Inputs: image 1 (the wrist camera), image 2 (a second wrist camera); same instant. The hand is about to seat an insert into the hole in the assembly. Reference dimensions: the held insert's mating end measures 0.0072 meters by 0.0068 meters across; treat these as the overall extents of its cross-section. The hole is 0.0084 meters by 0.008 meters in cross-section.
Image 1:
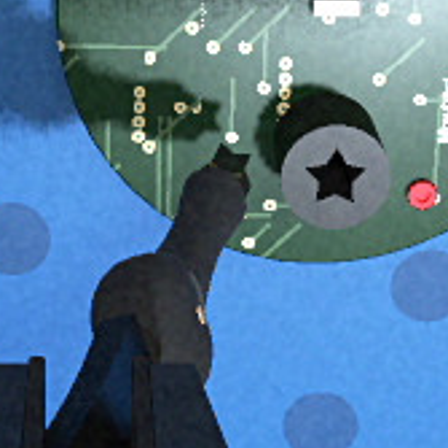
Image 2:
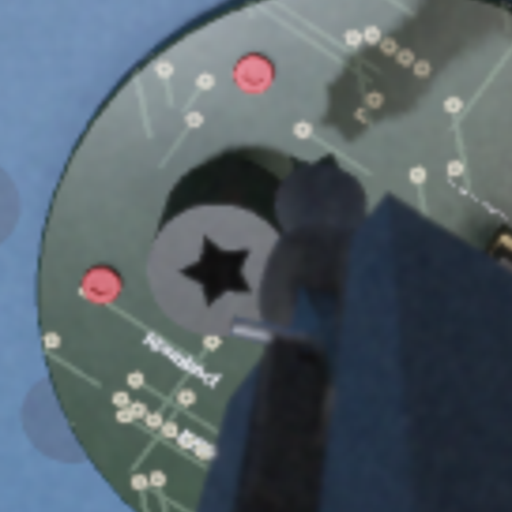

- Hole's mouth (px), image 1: x=335, y=177
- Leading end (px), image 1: x=231, y=164
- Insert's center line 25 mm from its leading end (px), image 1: x=199, y=231
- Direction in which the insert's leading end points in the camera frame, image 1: [0.23, -0.31, 0.92]
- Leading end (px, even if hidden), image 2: x=311, y=179
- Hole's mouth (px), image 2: x=218, y=271
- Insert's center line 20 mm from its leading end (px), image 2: x=326, y=216
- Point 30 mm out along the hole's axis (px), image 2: x=190, y=392
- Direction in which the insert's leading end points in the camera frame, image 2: [-0.11, -0.08, 0.99]
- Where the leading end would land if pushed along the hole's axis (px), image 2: x=312, y=177
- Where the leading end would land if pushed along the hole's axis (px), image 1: x=230, y=162
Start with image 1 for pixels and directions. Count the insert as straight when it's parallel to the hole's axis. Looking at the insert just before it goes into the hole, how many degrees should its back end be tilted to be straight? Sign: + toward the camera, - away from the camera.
-3°
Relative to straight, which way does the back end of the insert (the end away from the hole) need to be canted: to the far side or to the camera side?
Far side
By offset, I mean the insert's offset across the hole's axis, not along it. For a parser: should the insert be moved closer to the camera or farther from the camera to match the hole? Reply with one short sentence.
It should be moved farther from the camera.
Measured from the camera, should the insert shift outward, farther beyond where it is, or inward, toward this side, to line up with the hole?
Outward
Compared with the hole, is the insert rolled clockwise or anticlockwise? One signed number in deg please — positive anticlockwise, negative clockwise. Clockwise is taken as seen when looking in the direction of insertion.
20
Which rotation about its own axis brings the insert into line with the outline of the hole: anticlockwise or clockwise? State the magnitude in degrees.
20 degrees clockwise
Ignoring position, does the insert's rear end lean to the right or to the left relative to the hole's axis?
Left
